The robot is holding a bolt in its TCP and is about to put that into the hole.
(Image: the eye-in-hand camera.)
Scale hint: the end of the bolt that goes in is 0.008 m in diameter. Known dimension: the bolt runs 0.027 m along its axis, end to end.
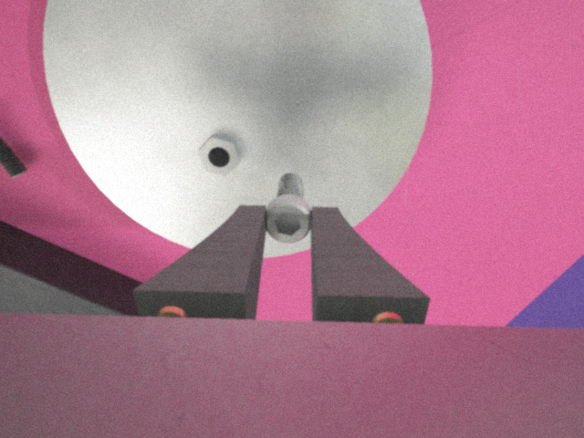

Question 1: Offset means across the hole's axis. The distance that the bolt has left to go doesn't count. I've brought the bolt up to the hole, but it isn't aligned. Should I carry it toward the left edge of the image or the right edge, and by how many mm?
The left edge, 26 mm

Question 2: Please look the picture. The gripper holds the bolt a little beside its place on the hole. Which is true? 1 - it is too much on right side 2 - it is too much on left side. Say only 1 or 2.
1

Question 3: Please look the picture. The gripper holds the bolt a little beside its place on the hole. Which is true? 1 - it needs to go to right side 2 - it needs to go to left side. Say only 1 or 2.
2

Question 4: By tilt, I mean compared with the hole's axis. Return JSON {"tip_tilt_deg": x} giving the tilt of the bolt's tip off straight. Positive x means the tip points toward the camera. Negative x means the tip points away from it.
{"tip_tilt_deg": -3}

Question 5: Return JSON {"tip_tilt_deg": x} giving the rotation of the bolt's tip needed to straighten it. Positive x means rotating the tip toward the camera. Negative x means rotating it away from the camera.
{"tip_tilt_deg": 3}

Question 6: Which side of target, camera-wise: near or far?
Near.
